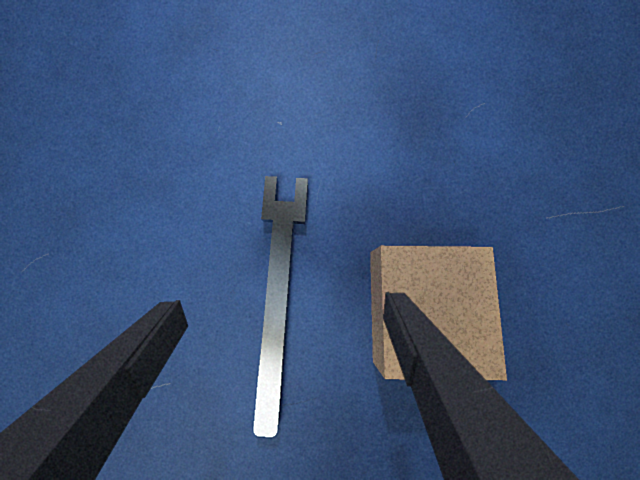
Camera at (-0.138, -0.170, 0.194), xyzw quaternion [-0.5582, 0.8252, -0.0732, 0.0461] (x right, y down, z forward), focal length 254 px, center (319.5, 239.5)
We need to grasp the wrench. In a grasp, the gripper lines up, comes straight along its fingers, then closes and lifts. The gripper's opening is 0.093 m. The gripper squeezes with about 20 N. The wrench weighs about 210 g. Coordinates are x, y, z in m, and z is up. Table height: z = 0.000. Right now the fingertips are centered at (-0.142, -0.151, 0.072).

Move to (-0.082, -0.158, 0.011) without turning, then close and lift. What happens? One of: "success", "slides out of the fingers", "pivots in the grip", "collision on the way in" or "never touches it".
success
